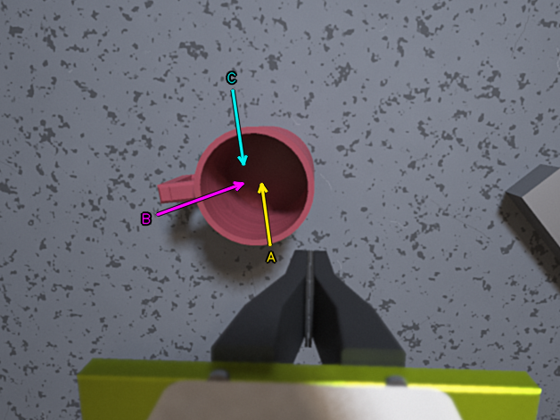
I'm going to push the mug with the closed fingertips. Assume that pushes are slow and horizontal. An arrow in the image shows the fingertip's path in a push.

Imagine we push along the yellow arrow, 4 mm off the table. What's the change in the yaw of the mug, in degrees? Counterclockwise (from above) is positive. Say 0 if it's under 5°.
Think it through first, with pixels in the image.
The push goes from [270, 244] to [261, 184].
In the image, it goes mostly up.
The center of mass is at [255, 177]. Projected to the push's height, it's at [261, 172].
The push's line passes through the center of mass.
Pushing up, through the center of mass, slides it with almost no turn.
Answer: 0
